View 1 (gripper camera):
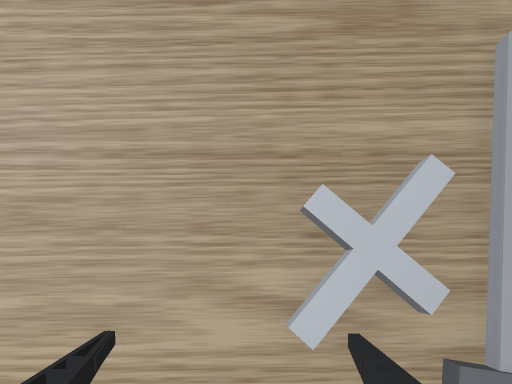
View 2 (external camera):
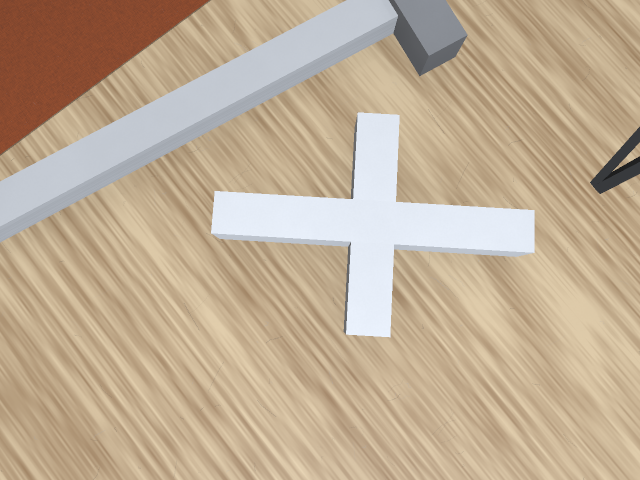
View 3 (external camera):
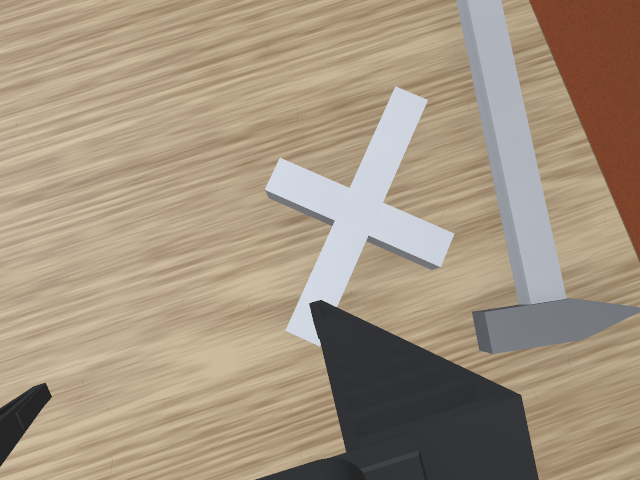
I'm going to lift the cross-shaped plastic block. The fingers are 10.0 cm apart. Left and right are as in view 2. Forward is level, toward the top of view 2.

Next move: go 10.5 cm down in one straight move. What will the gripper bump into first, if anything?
The cross-shaped plastic block
